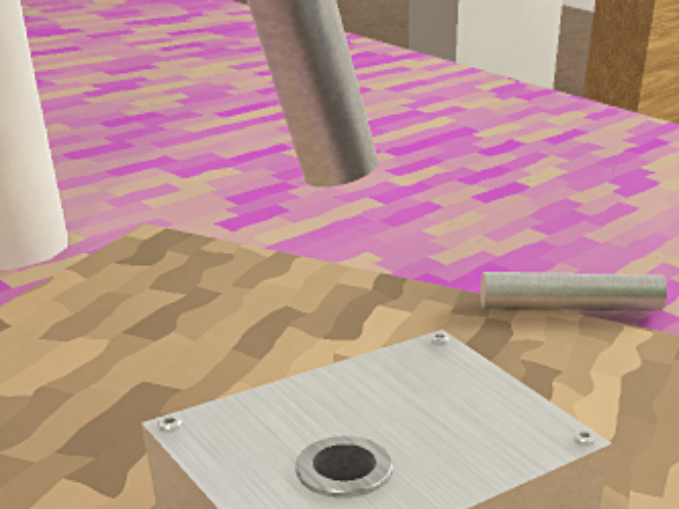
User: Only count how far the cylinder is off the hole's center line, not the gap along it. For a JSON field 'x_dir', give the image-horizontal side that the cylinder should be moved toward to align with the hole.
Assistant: left
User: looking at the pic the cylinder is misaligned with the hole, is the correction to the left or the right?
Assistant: to the left
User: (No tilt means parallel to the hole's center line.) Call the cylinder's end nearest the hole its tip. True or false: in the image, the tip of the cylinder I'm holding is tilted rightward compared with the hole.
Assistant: True
